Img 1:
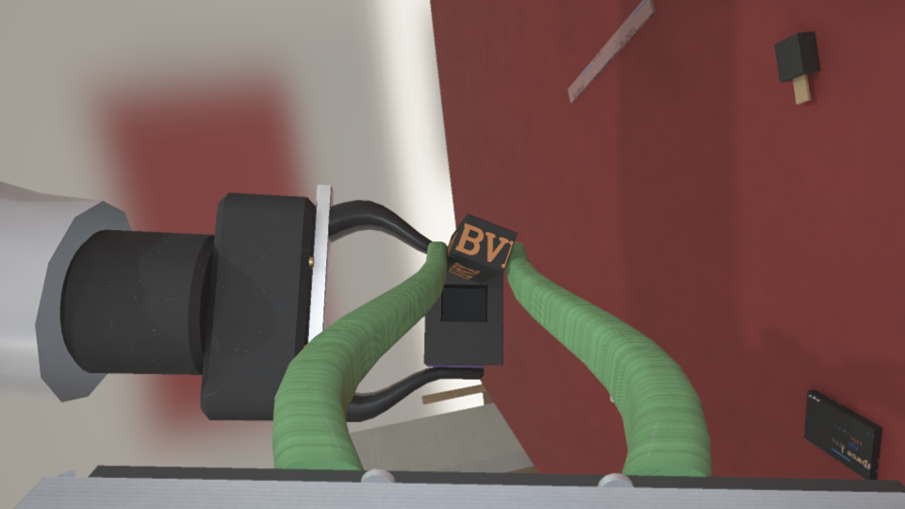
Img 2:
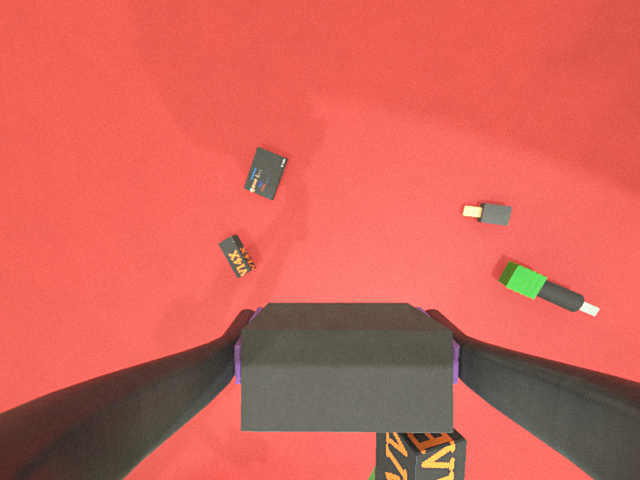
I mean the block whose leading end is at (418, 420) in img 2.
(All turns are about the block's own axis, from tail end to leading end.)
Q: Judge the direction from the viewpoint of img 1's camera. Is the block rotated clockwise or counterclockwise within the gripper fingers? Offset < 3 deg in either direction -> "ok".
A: Clockwise
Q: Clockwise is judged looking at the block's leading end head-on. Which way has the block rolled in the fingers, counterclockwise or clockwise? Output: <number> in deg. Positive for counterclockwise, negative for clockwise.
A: 19
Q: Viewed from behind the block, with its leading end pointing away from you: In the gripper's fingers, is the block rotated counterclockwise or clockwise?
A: Clockwise
